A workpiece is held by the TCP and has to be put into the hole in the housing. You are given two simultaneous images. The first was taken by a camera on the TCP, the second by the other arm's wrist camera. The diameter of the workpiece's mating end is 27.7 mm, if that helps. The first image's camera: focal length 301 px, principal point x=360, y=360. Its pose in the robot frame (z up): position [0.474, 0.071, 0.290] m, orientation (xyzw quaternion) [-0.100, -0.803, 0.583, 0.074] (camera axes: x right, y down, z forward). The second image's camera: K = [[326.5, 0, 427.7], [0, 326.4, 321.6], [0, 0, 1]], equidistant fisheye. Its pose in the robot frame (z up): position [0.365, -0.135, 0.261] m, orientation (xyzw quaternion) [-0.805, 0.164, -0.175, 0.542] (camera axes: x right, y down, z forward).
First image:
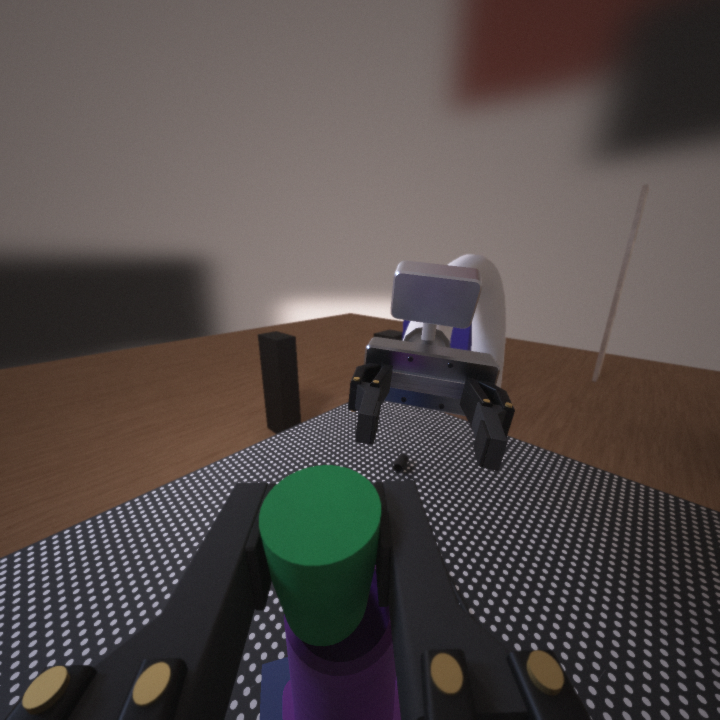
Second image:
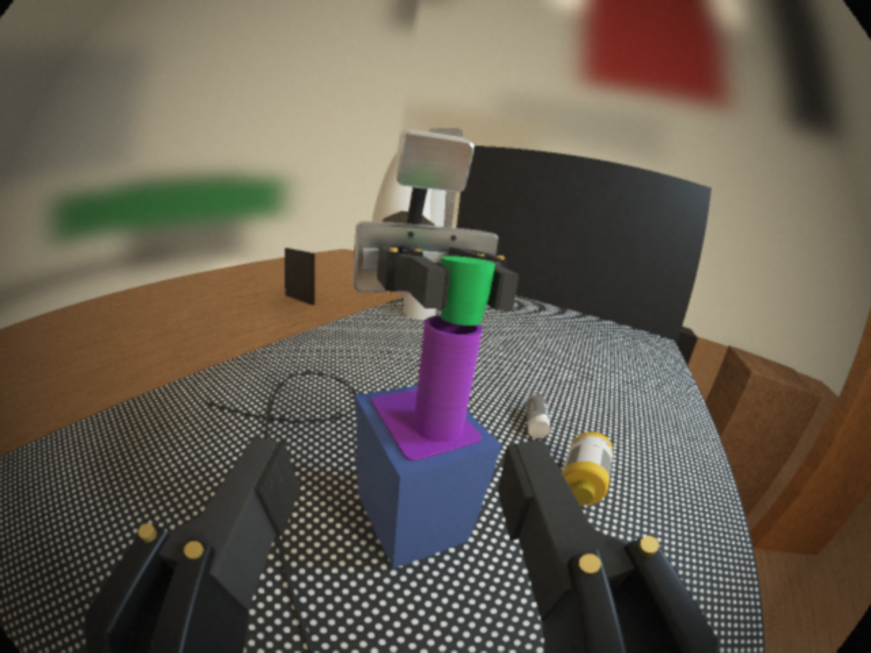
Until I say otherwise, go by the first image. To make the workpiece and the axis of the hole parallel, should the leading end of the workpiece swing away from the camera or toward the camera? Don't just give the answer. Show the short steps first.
Leading end at x=326, y=595
30 mm back along its center line: x=321, y=517
If it were straight, that would be at x=322, y=511
The difference has a component of 5.3 px toward the camera
At about 3.14 px/mm, that's 5.3 / 3.14 = 1.7 mm
Its upper end leans asin(1.7 / 30) = 3° that way, so its leading end points away from the camera
Answer: toward
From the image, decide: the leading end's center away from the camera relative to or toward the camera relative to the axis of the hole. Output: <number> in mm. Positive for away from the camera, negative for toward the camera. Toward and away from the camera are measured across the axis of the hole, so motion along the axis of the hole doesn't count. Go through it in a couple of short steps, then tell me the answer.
The first image: leading end at x=326, y=595, hole at x=342, y=601
The second image: leading end at x=461, y=318, hole at x=453, y=324
Let g be the gap along the axis, d the offset away from the first image's camera, and s the offset to the right in the first image
s ≈ -4.6 mm
In the first image it looks 1.7 mm out along the axis: 0.55 g + 0.84 d + 0.03 s = 1.7
In the second image it looks 4.1 mm out along the axis: 0.94 g - 0.31 d - 0.16 s = 4.1
Solving: g = 3.5 mm, d = -0.1 mm
Answer: -0.1
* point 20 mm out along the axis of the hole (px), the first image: x=341, y=549
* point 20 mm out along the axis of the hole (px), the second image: x=458, y=291
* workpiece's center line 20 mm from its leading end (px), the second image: x=465, y=284
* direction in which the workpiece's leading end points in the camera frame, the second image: [-0.09, 0.95, 0.30]
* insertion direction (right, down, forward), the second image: [-0.10, 0.93, 0.35]
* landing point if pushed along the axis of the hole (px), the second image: x=460, y=324
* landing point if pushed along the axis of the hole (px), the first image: x=326, y=603
